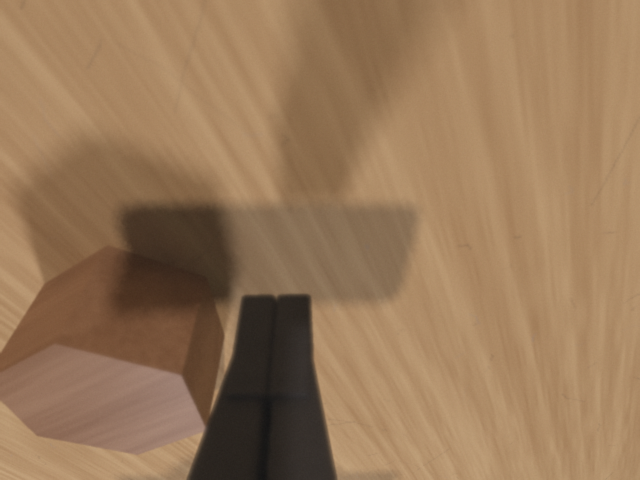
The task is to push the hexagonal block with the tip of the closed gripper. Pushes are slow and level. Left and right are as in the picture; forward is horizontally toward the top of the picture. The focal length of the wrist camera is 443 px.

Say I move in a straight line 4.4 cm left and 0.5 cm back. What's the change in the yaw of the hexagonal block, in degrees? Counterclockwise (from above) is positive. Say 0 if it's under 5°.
31
